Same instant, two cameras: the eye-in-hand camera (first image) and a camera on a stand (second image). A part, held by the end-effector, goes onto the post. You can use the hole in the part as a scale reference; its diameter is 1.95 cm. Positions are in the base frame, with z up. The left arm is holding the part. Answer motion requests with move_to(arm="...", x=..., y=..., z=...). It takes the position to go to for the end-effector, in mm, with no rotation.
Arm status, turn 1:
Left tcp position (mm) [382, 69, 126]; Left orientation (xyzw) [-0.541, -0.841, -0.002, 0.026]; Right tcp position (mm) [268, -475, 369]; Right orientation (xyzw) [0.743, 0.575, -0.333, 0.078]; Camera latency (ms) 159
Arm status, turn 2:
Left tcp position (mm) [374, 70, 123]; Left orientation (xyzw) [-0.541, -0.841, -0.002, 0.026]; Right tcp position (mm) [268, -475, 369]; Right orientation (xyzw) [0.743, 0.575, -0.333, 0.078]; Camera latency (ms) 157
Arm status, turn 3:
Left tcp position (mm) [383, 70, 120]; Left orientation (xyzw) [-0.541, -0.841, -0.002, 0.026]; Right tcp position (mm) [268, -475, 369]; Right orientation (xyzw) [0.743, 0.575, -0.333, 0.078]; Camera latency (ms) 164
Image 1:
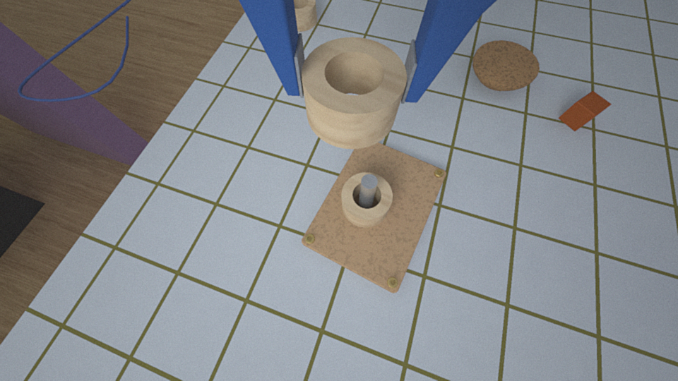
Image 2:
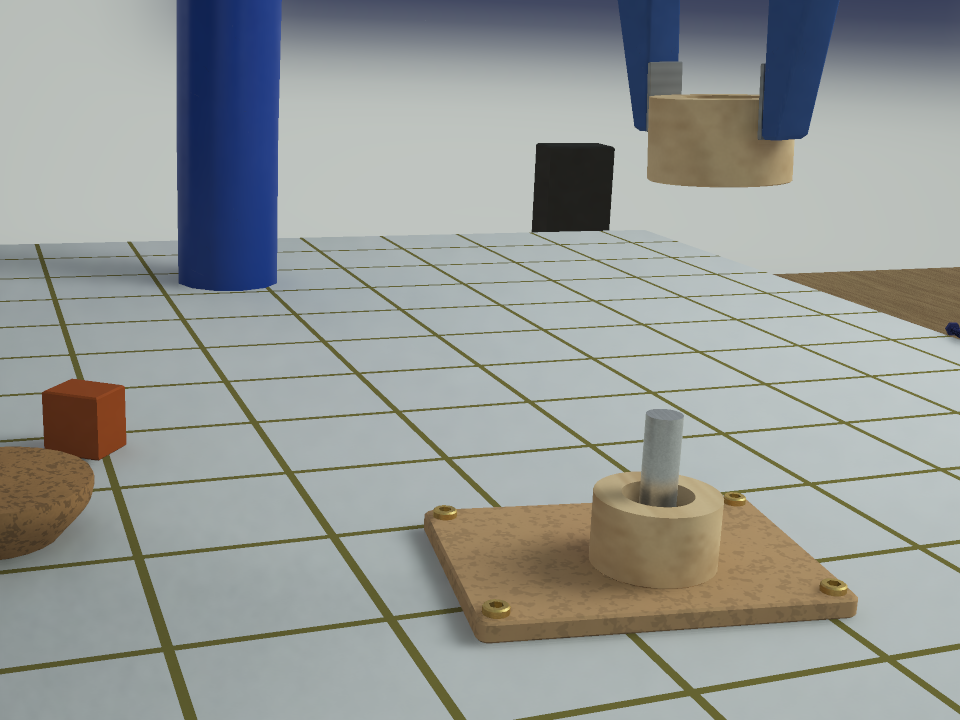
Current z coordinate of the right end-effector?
369 mm
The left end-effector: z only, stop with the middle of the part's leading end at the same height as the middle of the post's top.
move_to(arm="left", x=383, y=70, z=58)
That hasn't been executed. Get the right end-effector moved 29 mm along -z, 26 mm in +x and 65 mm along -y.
move_to(arm="right", x=294, y=-540, z=340)
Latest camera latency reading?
164 ms
